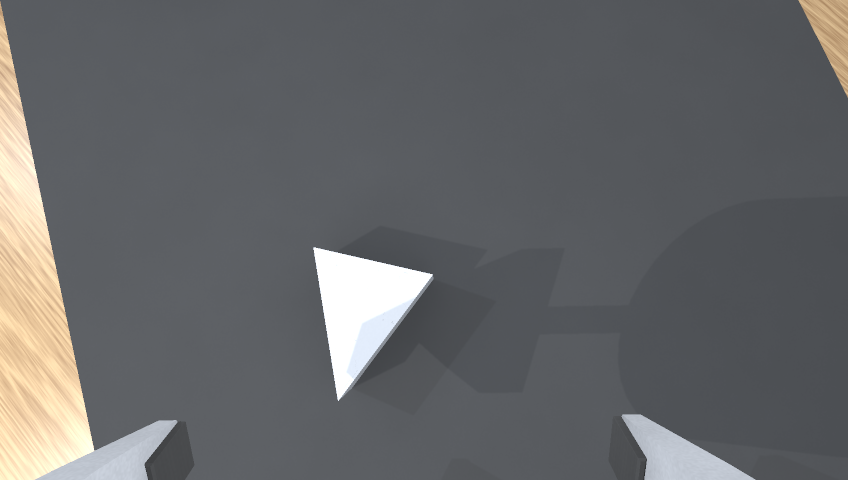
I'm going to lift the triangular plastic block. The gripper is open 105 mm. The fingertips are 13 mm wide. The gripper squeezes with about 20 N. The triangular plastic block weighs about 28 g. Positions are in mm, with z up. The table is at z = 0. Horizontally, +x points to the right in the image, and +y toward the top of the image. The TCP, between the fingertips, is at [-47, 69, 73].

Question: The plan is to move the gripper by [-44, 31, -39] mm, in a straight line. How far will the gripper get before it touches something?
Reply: All the way

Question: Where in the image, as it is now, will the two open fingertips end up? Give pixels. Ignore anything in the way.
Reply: [132, 316] and [433, 311]

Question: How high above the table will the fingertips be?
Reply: 34 mm

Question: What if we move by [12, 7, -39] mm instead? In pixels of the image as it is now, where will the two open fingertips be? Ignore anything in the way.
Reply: [287, 387] and [601, 382]
